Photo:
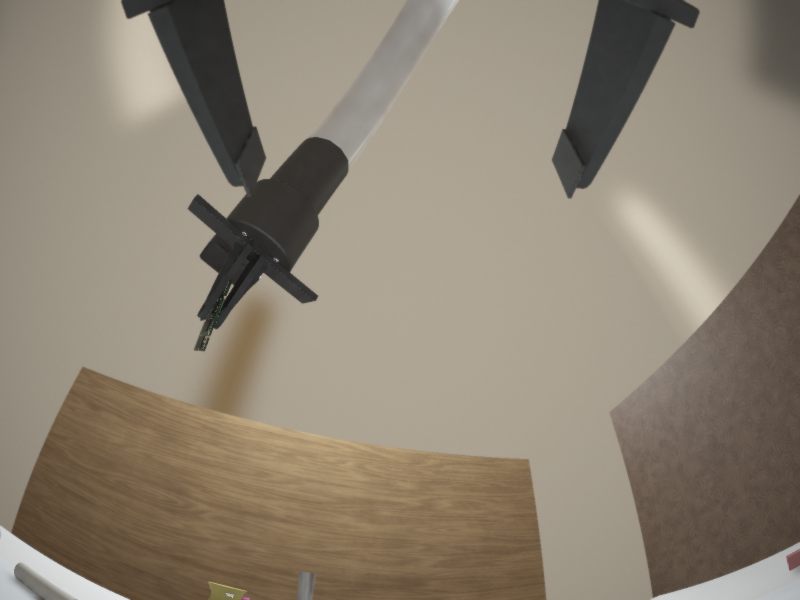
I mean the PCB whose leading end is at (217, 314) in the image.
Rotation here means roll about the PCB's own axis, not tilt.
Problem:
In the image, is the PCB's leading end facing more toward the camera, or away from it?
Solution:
Toward
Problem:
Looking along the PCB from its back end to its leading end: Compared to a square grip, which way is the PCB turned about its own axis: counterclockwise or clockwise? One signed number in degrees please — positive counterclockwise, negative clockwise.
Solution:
-10
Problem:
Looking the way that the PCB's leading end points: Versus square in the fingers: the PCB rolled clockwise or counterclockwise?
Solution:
Clockwise
